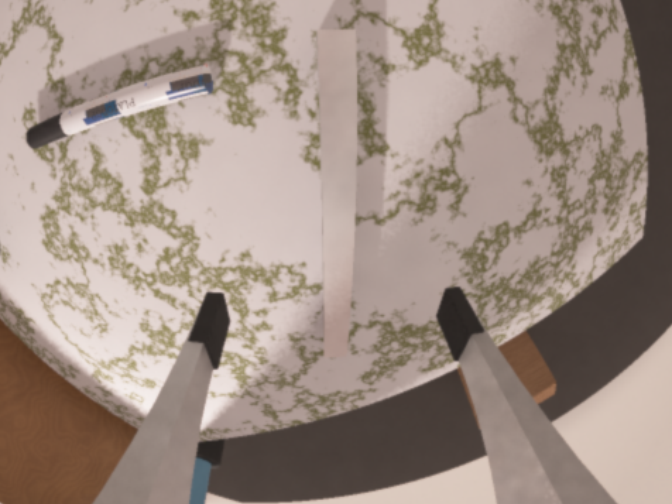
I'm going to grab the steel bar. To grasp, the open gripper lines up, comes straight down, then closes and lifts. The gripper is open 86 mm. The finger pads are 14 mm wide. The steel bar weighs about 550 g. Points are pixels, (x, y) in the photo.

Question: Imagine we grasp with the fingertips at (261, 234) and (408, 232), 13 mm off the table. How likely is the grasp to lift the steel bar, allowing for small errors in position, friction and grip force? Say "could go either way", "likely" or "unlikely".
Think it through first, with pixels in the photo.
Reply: Way in: clear.
The fingers overlap it by 6 mm from their tips.
Width at the pads: 17 mm
Once gripped, the pads press on it head-on.
Weight: about 550 g
Center of mass: (337, 230), 1 mm horizontally from the middle of where it's gripped
The pads can hold that.
Answer: likely
